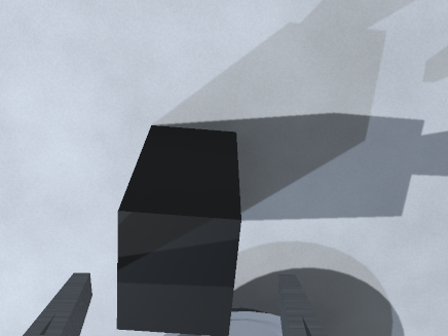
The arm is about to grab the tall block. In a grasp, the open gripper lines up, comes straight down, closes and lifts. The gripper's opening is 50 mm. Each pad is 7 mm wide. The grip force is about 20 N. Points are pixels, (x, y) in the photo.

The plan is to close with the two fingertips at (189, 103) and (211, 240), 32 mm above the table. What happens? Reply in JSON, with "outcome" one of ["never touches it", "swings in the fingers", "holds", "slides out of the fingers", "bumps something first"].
{"outcome": "bumps something first"}
